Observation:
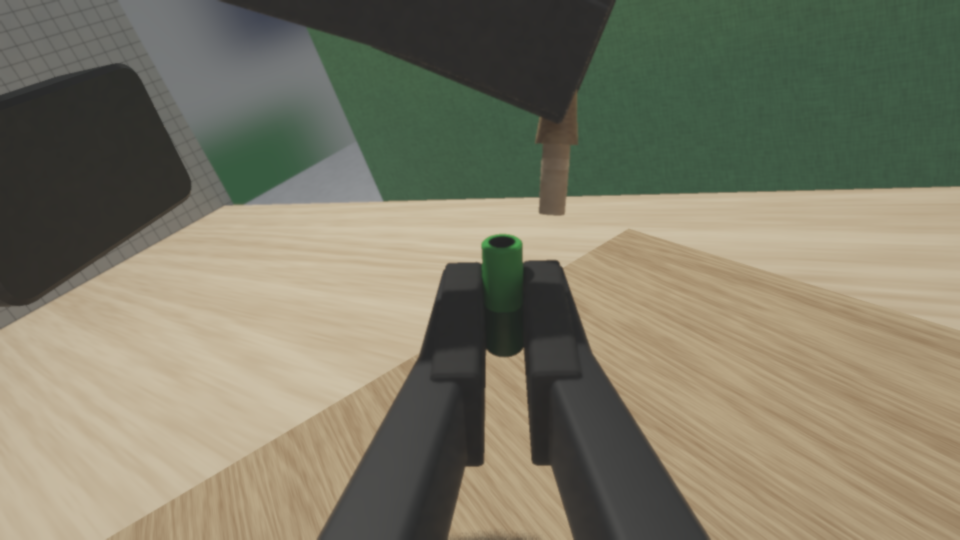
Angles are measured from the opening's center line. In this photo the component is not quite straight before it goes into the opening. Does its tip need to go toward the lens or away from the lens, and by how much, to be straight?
Away from the lens, 18°

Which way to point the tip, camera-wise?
Away from the camera.

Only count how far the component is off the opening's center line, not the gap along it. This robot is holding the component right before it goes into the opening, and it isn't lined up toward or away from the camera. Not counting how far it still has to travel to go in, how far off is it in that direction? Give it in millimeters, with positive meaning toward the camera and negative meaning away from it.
+1.2 mm

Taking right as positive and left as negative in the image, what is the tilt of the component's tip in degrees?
-4°

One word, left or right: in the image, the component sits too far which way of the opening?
right

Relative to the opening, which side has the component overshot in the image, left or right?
Right
